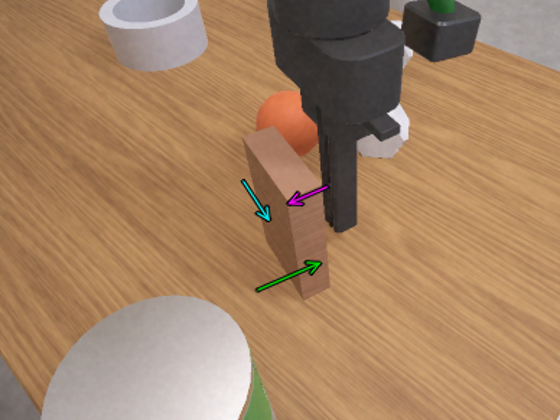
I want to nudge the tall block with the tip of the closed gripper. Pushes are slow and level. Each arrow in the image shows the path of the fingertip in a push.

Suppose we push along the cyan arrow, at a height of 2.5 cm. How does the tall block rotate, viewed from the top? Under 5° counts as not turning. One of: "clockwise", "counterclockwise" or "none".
none
